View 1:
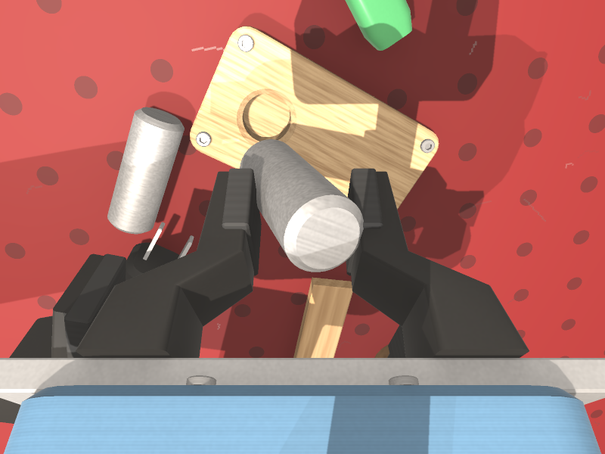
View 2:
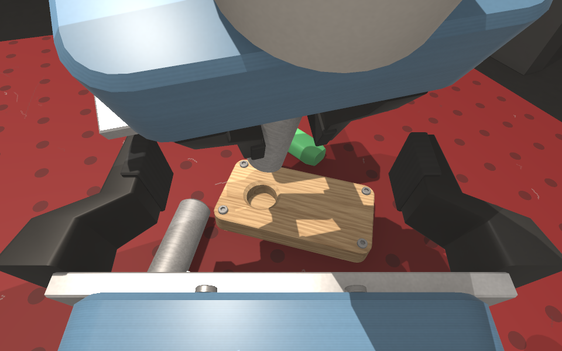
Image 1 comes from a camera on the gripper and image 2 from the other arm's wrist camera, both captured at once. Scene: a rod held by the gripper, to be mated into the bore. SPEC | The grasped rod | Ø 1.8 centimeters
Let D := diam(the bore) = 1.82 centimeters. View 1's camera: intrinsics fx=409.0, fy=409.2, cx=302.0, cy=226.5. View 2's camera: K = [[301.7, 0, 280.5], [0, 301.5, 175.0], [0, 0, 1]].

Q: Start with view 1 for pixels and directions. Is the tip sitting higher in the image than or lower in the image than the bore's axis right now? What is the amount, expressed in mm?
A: lower, 6.4 mm
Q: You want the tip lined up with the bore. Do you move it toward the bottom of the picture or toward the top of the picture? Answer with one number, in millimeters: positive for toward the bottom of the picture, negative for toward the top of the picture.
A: -6.4
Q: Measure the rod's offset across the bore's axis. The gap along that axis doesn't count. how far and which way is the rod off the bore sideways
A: 0.6 mm left
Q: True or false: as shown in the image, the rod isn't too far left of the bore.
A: False
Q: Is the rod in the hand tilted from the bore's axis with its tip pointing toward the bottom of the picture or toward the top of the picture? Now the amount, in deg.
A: 0 deg
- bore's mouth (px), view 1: [267, 119]
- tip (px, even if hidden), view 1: [267, 167]
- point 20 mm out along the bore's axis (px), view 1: [268, 133]
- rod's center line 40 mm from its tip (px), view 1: [315, 223]
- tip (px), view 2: [263, 161]
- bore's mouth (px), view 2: [261, 194]
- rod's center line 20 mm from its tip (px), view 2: [274, 130]
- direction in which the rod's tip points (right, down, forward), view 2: [-0.29, 0.67, 0.68]
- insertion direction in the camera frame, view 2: [-0.05, 0.66, 0.75]
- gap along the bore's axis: 34.8 mm
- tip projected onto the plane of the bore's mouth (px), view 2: [263, 203]
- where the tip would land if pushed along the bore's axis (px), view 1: [266, 137]
